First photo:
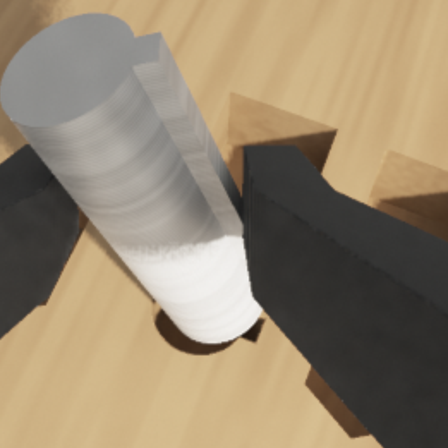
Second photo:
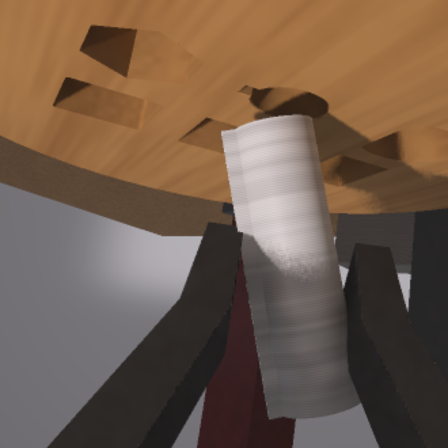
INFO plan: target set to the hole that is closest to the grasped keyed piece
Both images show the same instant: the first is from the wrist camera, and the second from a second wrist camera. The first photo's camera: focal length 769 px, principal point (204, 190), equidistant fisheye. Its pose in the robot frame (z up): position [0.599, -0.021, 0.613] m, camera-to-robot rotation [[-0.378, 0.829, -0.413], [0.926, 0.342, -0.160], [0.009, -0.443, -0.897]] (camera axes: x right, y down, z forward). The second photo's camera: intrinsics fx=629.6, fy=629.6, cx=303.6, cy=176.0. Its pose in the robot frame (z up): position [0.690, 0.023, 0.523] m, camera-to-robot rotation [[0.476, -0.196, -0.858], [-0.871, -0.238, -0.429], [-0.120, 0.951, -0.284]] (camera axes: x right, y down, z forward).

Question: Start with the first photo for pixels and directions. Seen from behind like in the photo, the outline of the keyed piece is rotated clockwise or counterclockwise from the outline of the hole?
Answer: counterclockwise
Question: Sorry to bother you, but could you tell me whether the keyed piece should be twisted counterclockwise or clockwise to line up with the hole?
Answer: Clockwise
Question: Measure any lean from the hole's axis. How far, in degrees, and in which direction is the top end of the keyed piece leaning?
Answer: 18° to the left
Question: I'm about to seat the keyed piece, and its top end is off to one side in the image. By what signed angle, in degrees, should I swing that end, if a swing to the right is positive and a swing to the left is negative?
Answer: 18°
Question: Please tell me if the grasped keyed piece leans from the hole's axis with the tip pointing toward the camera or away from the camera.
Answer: Toward
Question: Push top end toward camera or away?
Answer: toward
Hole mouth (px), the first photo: (200, 307)
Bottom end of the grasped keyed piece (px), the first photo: (217, 297)
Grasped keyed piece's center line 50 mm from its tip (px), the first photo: (121, 152)
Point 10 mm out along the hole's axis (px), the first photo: (200, 291)
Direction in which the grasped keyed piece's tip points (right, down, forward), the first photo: [0.30, 0.54, 0.78]
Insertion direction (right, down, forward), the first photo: [-0.01, 0.44, 0.90]
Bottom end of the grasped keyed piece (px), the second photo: (273, 125)
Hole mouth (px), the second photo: (289, 105)
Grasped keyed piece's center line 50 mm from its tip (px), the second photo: (308, 323)
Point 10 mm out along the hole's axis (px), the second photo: (284, 141)
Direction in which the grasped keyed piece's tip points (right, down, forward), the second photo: [-0.18, -0.98, 0.11]
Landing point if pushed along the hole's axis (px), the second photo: (276, 103)
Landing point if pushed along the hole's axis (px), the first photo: (216, 306)
